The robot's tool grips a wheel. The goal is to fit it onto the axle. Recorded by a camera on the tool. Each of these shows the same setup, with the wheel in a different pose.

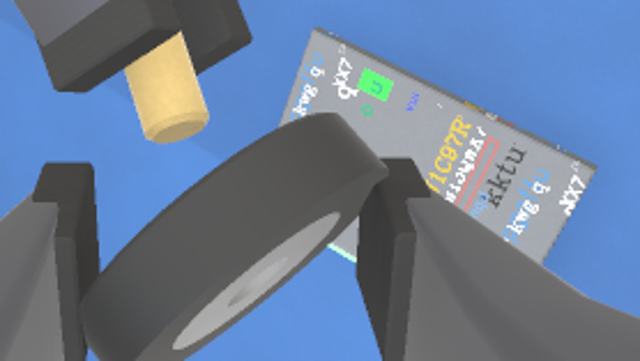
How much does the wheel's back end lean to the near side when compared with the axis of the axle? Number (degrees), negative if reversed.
+0.9

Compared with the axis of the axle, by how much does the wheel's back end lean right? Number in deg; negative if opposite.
+20.8

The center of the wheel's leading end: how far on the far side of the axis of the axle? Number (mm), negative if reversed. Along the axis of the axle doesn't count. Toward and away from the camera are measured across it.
-1.9
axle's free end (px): (179, 132)
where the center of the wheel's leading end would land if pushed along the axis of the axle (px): (178, 127)
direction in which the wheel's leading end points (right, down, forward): [-0.62, -0.75, 0.24]

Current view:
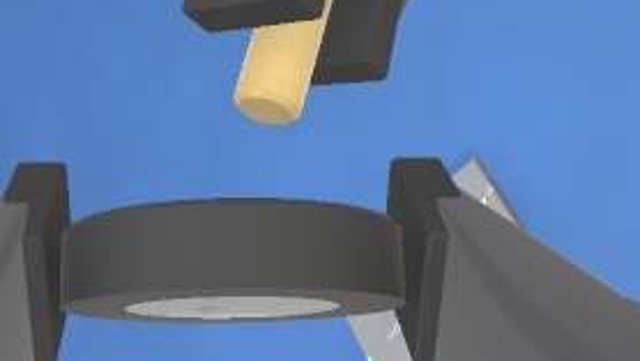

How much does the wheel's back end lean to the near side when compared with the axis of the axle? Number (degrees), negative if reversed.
-5.9

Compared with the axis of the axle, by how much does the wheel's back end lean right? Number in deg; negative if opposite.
+17.1

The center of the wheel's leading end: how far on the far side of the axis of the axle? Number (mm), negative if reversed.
+4.1
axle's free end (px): (265, 111)
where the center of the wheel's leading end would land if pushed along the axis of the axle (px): (262, 122)
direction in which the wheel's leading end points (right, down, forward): [-0.01, -0.98, 0.21]

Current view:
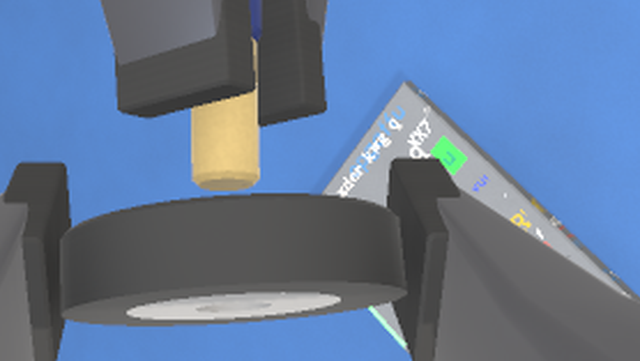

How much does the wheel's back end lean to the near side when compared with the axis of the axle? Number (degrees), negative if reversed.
+0.6

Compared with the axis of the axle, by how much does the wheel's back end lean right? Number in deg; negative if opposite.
+2.7

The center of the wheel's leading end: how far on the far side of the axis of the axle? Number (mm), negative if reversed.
-2.9

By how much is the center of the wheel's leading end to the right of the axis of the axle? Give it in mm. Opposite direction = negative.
+0.2
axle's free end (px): (225, 185)
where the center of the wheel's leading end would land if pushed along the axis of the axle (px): (227, 180)
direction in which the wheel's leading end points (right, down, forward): [-0.06, -0.97, 0.22]

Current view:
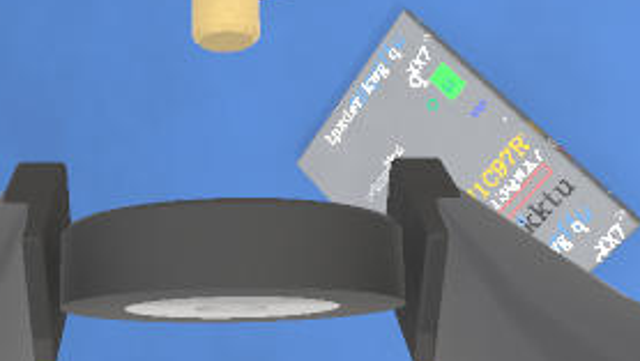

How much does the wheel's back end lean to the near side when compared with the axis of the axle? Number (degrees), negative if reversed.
0.0

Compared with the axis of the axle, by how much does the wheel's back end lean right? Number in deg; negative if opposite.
0.0

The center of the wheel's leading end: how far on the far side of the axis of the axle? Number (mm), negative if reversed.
0.0

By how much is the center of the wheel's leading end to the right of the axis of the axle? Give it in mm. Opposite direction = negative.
0.0
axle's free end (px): (226, 42)
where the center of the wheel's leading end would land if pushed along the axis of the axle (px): (226, 42)
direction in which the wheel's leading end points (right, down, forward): [-0.01, -0.98, 0.21]

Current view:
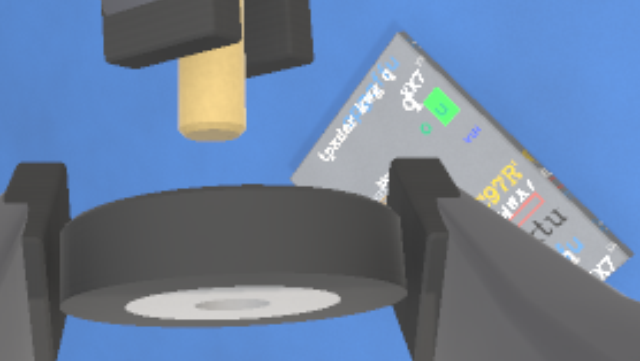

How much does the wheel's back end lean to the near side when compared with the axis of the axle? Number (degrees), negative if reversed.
+5.8

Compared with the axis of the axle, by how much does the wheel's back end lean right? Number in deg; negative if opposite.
+1.4

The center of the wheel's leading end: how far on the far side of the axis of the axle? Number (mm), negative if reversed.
-3.1

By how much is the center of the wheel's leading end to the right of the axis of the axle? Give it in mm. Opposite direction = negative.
+2.1
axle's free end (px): (212, 135)
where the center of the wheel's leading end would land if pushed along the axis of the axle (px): (227, 130)
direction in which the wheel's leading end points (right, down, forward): [-0.03, -0.97, 0.26]

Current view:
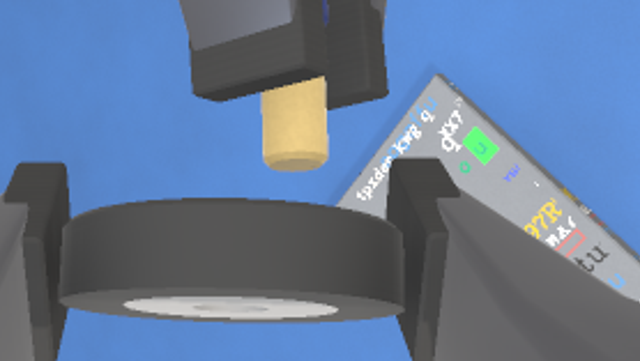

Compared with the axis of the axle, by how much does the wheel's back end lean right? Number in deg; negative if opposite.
-2.3

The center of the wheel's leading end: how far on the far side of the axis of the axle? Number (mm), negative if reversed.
-8.9

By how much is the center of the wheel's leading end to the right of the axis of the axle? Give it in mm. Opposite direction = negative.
-9.3
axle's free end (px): (295, 165)
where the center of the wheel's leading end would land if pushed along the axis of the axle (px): (230, 151)
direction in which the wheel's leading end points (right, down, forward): [0.03, -0.98, 0.21]

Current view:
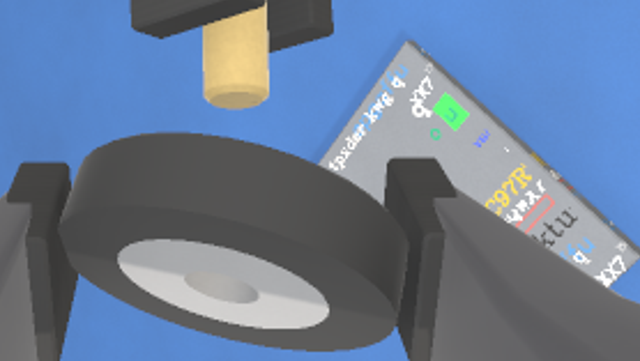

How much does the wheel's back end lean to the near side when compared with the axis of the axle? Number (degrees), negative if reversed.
+13.2

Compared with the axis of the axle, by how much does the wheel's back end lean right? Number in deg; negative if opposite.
-15.0

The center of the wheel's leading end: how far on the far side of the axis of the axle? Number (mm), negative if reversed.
-4.7

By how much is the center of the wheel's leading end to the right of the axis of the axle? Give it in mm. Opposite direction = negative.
+0.2
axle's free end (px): (236, 100)
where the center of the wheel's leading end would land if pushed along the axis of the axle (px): (237, 90)
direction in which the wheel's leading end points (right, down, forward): [0.26, -0.88, 0.40]

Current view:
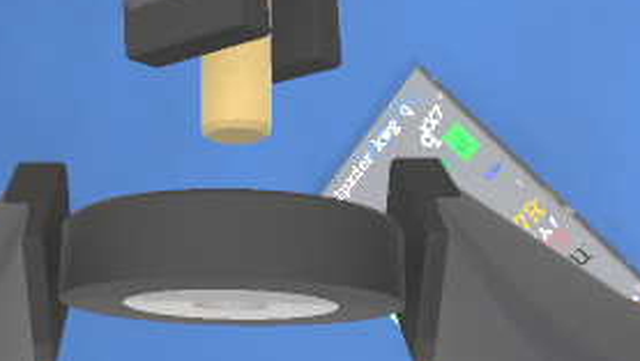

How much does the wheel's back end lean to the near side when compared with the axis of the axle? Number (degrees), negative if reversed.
+1.1

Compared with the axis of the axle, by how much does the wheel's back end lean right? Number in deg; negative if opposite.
-1.1

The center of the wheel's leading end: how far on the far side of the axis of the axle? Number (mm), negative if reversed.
+3.4

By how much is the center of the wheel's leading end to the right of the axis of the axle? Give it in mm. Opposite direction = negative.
-0.6
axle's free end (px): (236, 136)
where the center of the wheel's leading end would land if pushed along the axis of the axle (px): (231, 143)
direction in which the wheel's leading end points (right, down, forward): [0.03, -0.97, 0.24]
